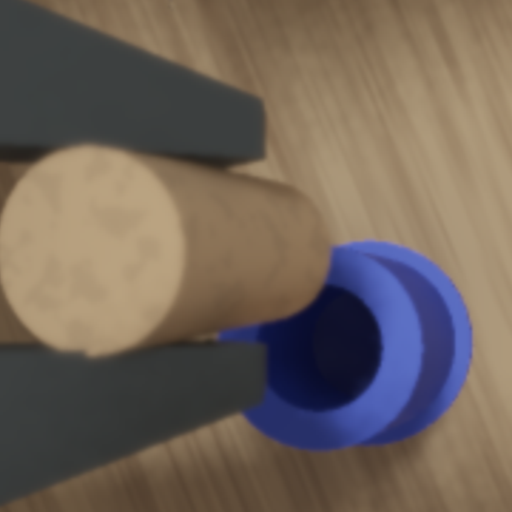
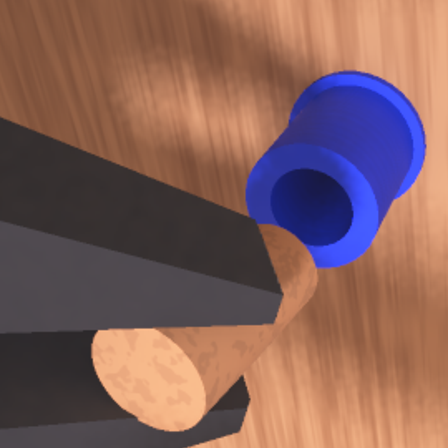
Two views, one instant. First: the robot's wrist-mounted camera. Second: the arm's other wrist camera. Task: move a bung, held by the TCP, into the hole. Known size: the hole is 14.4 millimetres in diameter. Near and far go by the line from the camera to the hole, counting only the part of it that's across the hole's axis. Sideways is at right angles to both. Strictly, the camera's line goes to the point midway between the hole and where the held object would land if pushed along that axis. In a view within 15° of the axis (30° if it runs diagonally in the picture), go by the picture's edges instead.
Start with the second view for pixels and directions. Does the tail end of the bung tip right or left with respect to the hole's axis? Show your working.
Tip at [276, 266]
20 mm back along its center line: [188, 342]
If it were straight, that would be at [219, 351]
The difference has a component of 30.8 px left
At about 8.86 px/mm, that's 30.8 / 8.86 = 3.5 mm
Its tail end leans asin(3.5 / 20) = 10° that way, so its tip points right
Answer: Left

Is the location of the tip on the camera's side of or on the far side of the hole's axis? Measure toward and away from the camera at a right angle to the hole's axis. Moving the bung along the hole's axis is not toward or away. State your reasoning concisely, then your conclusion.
The second view: tip at [276, 266], hole at [311, 208]
The first view: tip at [265, 250], hole at [319, 347]
Let g be the gap along the axis, d the offset away from the second view's camera, and s the offset to the right in the second view
s ≈ 0.4 mm
In the second view it looks 9.1 mm out along the axis: 0.53 g + 0.85 d = 9.1
In the first view it looks -9.1 mm across the axis (down is positive): 0.95 d + 0.32 s = -9.1
Solving: g = 32.7 mm, d = -9.7 mm
Answer: Camera's side
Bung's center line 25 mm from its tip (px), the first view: [108, 250]
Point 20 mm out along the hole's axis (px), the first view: [272, 352]
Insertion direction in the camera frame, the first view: [0.03, 0.02, 1.00]
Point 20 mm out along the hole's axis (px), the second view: [272, 267]
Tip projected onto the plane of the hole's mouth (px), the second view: [341, 167]
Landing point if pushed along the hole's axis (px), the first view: [343, 263]

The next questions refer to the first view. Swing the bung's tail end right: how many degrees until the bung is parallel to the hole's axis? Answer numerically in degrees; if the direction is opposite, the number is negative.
11

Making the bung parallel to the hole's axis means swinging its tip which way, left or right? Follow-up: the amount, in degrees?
Left, 11°
